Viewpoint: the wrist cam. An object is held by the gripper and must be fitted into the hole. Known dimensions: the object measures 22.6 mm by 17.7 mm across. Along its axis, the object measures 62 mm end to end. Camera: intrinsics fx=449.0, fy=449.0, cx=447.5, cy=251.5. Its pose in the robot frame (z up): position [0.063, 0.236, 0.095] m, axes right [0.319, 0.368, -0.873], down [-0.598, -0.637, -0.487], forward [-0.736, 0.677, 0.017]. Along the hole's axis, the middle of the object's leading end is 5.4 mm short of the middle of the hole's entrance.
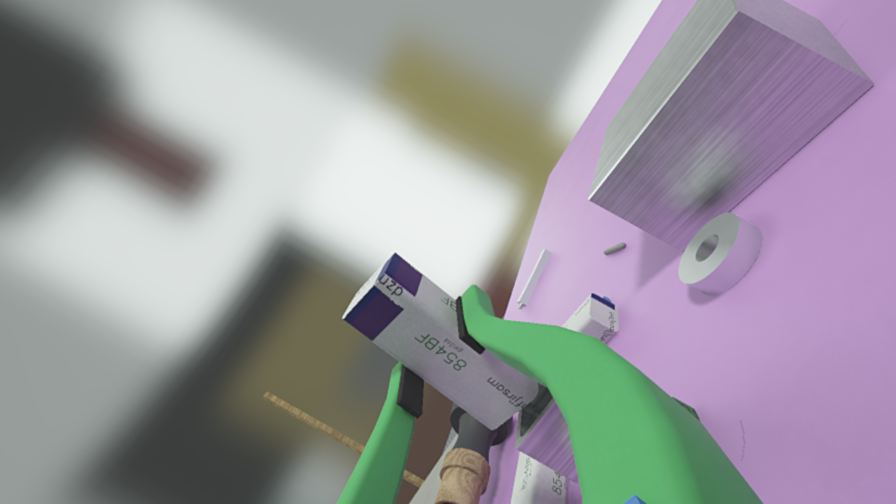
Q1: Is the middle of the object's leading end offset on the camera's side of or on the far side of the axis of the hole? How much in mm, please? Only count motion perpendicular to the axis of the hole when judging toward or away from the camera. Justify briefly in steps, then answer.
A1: Tip at (513, 395), hole at (539, 397)
Gap along the axis ≈ 5.4 mm
Pushed straight in, it lands at (527, 403)
Its miss has a component of 7.8 px away from the camera
Scale that way ≈ 0.92 px/mm
Offset = 7.8 / 0.92 = 8.5 mm
So: 8.5 mm to the far side

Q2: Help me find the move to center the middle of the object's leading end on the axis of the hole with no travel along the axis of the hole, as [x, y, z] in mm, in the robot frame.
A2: [9.2, -1.2, 0.0]

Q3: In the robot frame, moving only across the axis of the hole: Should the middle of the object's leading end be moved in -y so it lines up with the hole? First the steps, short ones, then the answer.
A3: Move down in the image ≈ -3.7 mm, along [-0.52, -0.85, 0.00]
Move away from the camera ≈ -8.5 mm, along [-0.85, 0.52, 0.00]
y: -3.7 × -0.85 + -8.5 × 0.52 = -1.3 mm
So: Yes

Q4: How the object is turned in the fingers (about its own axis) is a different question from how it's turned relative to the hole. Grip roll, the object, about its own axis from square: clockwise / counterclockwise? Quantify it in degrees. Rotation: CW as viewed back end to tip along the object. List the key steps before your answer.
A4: Across its tip, its midline runs from (490, 413) to (537, 377)
Square in the fingers, that would run from (490, 417) to (536, 373)
So it's rolled about 10° clockwise
So: 10° clockwise

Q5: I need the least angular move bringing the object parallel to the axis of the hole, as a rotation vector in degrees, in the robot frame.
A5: [-1, -16, 0]

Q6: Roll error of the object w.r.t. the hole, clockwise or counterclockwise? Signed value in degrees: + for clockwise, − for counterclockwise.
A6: 0

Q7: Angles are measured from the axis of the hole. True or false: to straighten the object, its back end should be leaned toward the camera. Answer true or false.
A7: false

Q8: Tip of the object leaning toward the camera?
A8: No

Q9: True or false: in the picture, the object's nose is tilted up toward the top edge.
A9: False

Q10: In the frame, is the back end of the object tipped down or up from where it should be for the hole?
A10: up

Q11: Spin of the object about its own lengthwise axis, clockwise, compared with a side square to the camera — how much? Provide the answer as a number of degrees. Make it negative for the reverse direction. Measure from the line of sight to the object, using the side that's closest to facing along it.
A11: 31

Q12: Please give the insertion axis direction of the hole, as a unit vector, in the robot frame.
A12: [0.00, 0.00, -1.00]
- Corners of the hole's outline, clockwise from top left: (557, 355), (559, 389), (519, 441), (522, 403)
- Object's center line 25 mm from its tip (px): (457, 353)
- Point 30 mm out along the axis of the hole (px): (457, 351)
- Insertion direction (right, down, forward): [0.87, 0.49, -0.02]
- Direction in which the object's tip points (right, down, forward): [0.76, 0.63, 0.20]
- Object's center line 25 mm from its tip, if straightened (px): (448, 359)
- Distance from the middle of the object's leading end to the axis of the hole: 9.3 mm
